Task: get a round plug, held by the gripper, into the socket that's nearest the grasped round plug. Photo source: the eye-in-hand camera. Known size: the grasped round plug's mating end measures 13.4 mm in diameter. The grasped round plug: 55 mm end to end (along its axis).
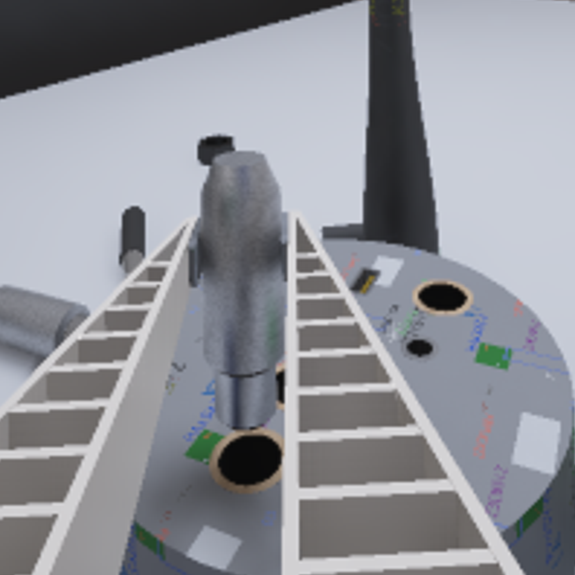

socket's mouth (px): [250, 458]
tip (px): [246, 417]
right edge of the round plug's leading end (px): [268, 415]
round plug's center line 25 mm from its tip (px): [243, 297]
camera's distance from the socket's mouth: 20.2 cm
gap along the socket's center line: 11.6 mm
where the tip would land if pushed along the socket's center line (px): [249, 469]
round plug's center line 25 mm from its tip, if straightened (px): [239, 304]
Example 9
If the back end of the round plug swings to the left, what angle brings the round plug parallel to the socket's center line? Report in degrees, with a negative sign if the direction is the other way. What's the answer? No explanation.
2
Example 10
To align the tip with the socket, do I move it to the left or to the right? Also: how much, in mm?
0.3 mm right
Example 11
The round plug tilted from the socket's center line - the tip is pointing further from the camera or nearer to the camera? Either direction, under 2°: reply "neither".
nearer
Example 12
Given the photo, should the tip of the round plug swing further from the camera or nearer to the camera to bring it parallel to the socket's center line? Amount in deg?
5° further
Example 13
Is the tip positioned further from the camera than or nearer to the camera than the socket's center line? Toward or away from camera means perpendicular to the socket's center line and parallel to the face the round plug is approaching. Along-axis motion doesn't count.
nearer
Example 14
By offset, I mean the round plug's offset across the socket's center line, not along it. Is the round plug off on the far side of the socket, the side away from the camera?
No
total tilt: 6°
